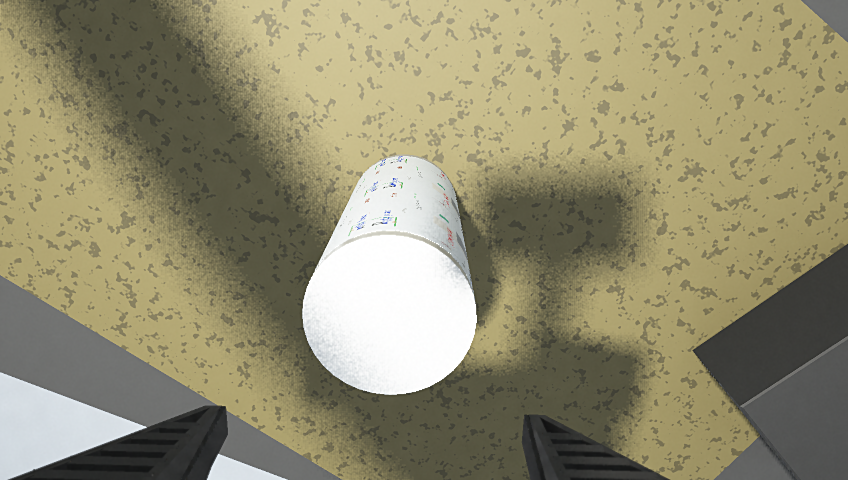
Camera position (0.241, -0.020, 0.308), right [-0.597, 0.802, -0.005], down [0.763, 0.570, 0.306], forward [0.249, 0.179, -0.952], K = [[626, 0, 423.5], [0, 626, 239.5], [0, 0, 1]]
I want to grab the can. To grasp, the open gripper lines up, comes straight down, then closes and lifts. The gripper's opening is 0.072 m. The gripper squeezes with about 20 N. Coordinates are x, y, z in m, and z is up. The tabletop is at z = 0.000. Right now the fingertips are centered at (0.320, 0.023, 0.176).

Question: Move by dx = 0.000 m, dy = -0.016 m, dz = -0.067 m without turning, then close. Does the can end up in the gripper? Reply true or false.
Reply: false

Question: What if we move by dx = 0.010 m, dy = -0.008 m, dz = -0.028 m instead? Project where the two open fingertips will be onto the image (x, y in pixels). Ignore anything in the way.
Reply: (215, 372) and (465, 379)

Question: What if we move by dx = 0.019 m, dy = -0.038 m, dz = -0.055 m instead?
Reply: (148, 300) and (370, 307)

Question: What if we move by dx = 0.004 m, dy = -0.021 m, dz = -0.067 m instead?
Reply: (227, 282) and (438, 288)

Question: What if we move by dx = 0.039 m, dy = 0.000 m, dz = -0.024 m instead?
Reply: (184, 462) and (427, 469)
